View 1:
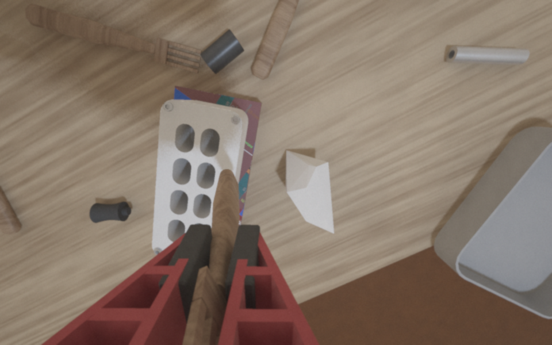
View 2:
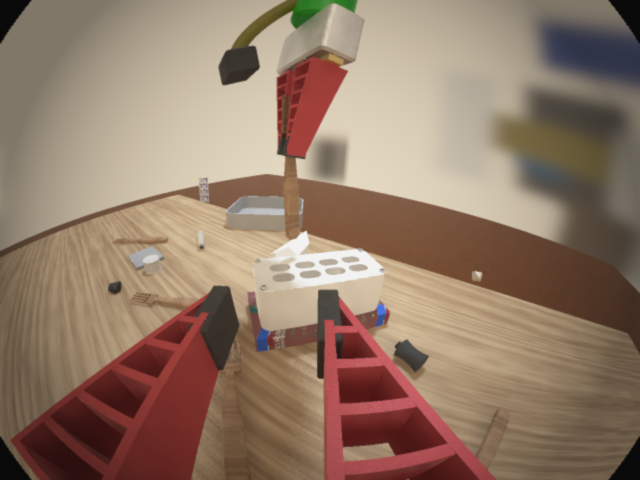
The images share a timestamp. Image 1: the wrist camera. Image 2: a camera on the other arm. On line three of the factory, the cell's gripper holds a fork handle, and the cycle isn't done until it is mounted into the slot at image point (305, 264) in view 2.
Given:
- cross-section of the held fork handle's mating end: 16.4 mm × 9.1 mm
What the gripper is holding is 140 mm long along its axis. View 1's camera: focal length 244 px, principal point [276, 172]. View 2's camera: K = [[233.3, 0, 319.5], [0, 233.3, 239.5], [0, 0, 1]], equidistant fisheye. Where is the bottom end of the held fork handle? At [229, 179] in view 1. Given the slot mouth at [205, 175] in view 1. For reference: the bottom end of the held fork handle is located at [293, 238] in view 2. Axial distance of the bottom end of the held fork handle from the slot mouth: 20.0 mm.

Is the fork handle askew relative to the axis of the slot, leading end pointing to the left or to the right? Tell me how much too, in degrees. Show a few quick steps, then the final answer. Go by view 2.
Leading end at [293, 238]
50 mm back along its center line: [291, 188]
If it were straight, that would be at [294, 189]
The difference has a component of 3.6 px to the left
At about 1.06 px/mm, that's 3.6 / 1.06 = 3.4 mm
Its tail end leans asin(3.4 / 50) = 4° that way, so its leading end points to the right
Answer: right, 4°
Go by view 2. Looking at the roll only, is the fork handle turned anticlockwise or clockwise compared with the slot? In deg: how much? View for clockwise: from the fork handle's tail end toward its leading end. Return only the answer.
anticlockwise, 31°
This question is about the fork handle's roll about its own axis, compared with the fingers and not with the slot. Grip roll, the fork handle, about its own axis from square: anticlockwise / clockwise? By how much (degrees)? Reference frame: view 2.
anticlockwise, 21°
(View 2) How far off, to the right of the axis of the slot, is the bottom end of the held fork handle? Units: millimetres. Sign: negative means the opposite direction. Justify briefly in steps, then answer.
Leading end at [293, 238], slot at [305, 264]
Gap along the axis ≈ 20.0 mm
Pushed straight in, it lands at [292, 256]
Its miss has a component of 12.5 px to the left
Scale that way ≈ 1.0 px/mm
Offset = 12.5 / 1.0 = 12.5 mm
Answer: -12.5
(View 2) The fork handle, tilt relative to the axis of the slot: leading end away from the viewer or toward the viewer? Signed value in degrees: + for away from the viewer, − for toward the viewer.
-7
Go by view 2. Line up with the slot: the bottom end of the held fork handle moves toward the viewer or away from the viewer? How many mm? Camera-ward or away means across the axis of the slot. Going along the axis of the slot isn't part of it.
toward, 16.7 mm
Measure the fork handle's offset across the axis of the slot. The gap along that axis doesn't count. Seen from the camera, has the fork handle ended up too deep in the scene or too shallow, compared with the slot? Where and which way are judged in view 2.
Too deep
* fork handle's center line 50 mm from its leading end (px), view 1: [226, 210]
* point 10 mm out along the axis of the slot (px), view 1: [202, 180]
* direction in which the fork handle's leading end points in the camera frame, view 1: [-0.16, -0.26, 0.95]
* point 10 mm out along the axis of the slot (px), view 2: [305, 255]
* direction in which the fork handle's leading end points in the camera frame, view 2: [0.01, 0.96, 0.30]
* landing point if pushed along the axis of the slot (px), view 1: [233, 170]
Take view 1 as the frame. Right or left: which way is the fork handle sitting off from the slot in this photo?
right
